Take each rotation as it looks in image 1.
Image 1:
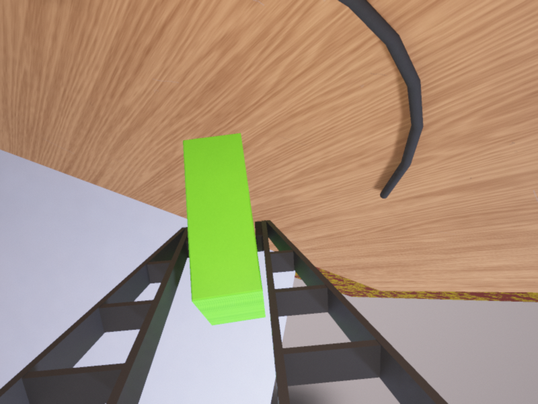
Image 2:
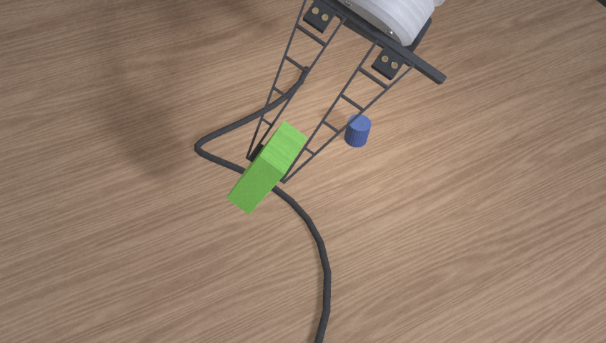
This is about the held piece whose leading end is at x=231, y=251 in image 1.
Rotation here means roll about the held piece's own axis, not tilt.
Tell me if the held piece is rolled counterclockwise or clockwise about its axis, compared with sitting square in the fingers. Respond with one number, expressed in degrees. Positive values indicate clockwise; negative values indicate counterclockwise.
-3
